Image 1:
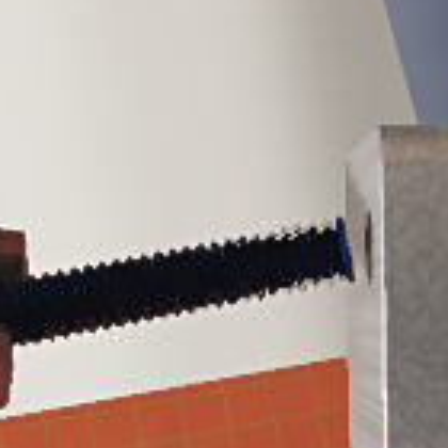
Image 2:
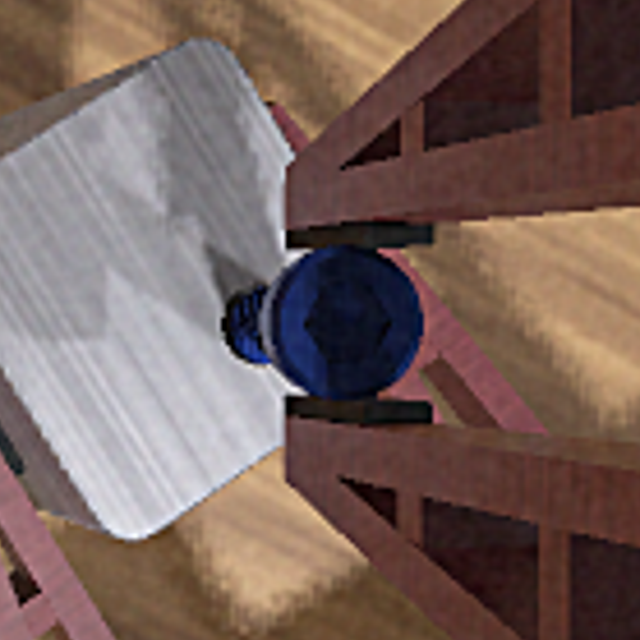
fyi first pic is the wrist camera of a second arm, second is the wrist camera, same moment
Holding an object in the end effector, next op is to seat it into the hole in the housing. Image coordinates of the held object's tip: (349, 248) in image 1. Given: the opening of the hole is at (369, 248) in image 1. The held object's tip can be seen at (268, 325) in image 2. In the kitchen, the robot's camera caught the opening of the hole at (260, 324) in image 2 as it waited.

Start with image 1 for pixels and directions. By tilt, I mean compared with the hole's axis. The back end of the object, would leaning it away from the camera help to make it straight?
No
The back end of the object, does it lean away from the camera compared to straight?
Yes
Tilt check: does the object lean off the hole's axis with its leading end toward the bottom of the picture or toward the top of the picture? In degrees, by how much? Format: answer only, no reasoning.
Up, 10 degrees
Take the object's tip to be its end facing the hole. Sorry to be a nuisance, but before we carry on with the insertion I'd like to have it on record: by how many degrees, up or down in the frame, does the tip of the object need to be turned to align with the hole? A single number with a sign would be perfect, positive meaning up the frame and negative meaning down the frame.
-10°
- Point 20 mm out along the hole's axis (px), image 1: (126, 250)
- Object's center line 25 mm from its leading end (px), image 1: (54, 305)
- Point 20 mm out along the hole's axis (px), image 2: (353, 325)
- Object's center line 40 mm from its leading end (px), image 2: (346, 322)
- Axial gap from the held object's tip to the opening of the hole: 2 mm
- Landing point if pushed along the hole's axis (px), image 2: (261, 325)
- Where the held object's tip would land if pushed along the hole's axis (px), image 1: (369, 248)
